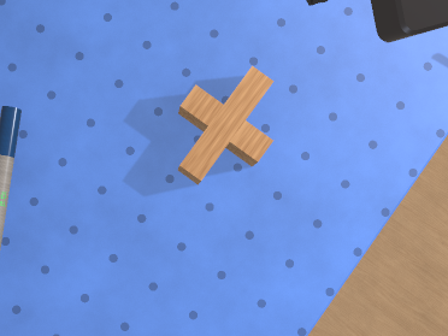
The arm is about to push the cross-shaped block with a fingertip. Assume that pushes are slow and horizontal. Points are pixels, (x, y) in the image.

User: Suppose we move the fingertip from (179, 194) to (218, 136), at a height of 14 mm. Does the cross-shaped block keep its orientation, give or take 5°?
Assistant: Yes.
